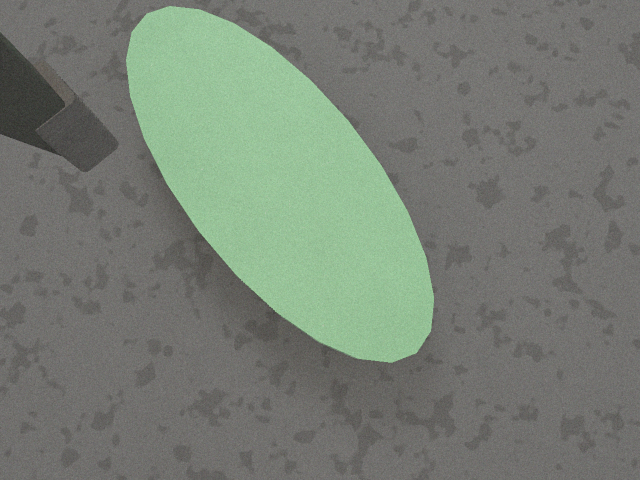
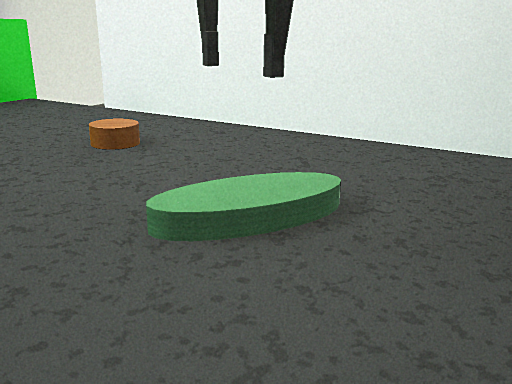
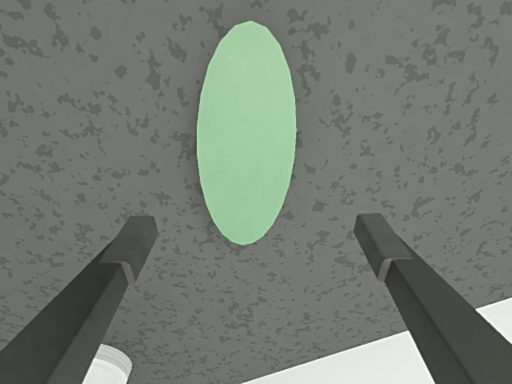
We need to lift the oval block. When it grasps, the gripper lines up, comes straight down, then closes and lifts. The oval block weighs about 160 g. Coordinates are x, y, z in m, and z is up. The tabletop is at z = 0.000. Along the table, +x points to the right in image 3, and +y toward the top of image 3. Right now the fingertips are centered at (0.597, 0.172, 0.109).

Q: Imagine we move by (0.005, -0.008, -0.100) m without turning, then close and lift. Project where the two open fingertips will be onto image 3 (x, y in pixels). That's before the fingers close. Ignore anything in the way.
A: (208, 150) and (315, 149)

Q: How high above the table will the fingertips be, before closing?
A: 0.009 m

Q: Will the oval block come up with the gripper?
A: No.
